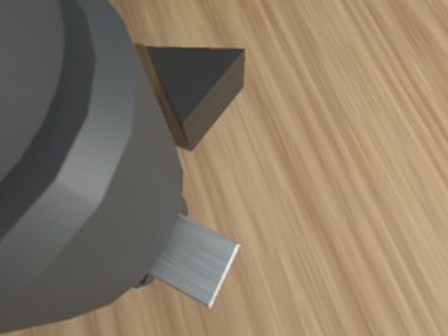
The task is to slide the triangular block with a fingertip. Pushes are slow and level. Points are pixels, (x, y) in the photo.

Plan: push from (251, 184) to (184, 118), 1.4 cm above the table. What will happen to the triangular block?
It slides, and turns clockwise by about 75° (seen from above).
